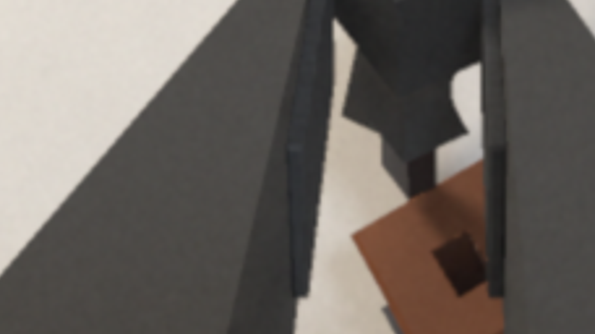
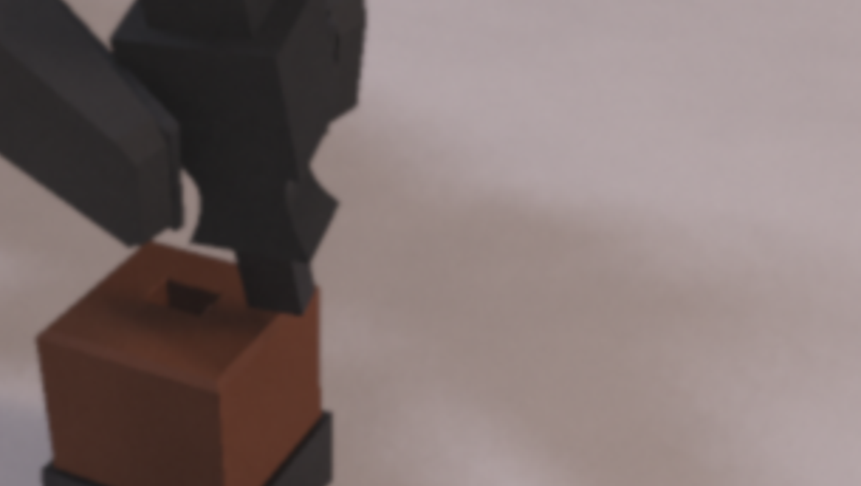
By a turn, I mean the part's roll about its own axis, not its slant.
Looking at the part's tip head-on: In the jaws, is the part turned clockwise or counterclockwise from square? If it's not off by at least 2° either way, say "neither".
Clockwise
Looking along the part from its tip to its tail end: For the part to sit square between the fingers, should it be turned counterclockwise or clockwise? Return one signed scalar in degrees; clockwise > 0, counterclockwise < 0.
-31
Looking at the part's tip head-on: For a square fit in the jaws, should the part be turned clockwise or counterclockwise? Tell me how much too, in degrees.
Counterclockwise, 31°
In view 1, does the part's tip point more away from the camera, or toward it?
Away
